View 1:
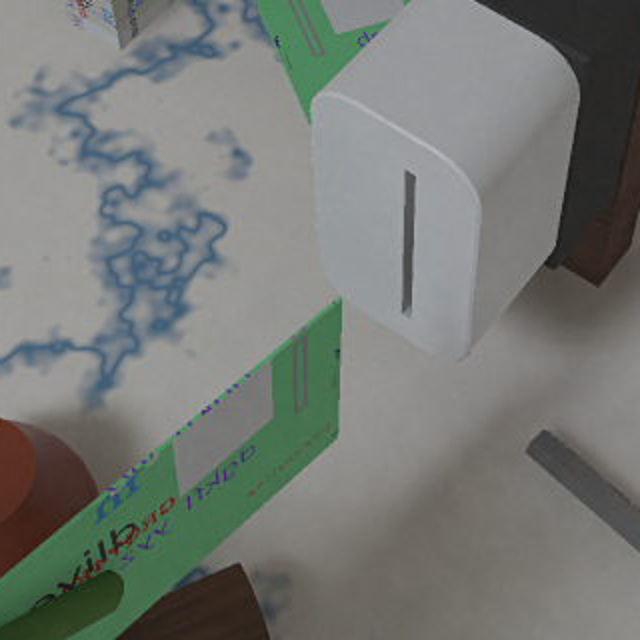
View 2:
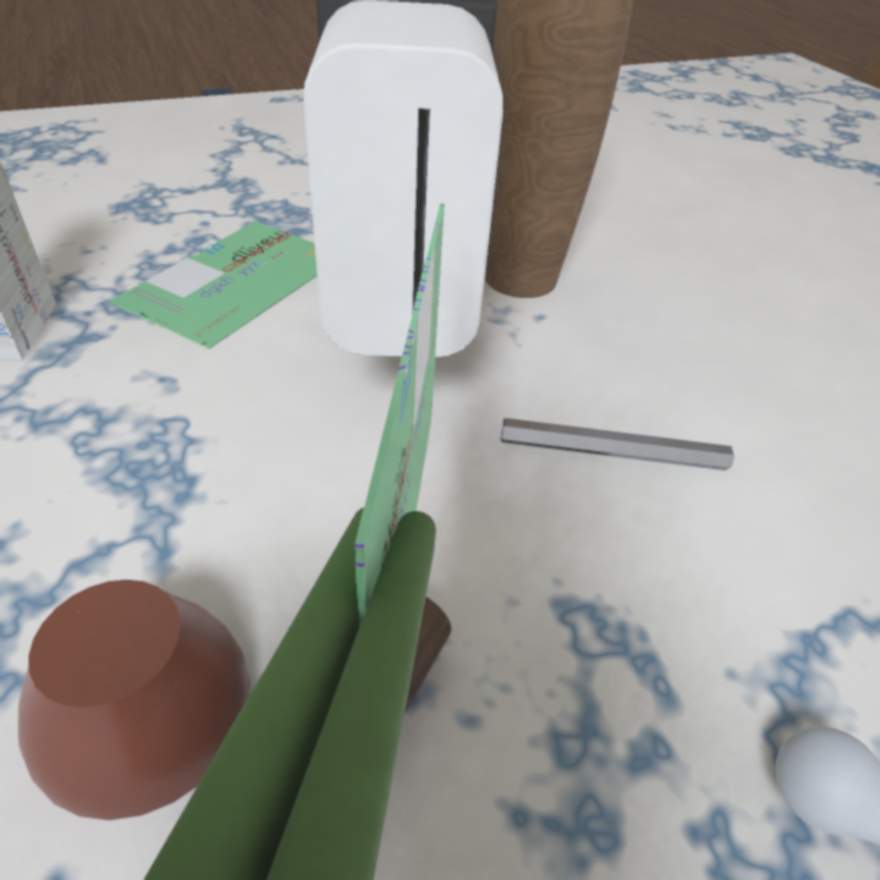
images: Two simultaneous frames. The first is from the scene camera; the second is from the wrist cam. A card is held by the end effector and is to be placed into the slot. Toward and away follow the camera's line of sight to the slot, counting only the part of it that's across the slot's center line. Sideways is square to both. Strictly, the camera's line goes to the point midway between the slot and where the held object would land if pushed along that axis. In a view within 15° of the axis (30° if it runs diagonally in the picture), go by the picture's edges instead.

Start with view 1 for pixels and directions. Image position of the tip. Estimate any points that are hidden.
(339, 371)
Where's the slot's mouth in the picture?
(407, 250)
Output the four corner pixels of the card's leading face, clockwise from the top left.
(339, 299), (343, 302), (339, 434), (336, 431)
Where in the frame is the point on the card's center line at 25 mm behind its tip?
(248, 450)
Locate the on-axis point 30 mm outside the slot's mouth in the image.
(318, 351)
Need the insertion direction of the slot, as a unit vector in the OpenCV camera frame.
[0.56, -0.64, 0.52]
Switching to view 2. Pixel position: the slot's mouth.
(419, 231)
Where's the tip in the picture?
(435, 324)
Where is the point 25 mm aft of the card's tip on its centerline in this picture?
(421, 393)
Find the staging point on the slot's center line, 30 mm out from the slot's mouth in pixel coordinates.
(420, 300)
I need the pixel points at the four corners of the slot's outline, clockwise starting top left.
(418, 108), (430, 109), (421, 328), (411, 328)
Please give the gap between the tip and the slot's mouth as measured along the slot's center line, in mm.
28.0 mm
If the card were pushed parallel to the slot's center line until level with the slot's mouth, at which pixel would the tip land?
(433, 258)
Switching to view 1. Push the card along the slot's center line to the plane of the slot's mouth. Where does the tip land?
(420, 277)
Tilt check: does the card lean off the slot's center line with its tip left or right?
right
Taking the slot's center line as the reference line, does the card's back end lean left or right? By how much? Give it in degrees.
left, 8 degrees
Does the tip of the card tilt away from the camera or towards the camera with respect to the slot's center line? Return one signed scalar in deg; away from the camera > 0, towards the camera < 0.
1
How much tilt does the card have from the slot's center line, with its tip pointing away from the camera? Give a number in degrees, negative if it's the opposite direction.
1
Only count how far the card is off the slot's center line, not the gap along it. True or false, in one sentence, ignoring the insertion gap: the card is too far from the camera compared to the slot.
True, it is too far from the camera.
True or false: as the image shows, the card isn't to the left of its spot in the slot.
True
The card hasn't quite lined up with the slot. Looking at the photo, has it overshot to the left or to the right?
It has overshot to the right.
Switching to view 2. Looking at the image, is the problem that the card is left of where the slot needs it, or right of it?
It's right of it.
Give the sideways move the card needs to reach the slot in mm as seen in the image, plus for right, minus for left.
-3.2 mm
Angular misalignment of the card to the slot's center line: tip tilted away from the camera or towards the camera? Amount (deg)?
away, 4 degrees
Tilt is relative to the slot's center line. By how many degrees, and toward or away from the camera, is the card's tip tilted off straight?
4 degrees, away from the camera.
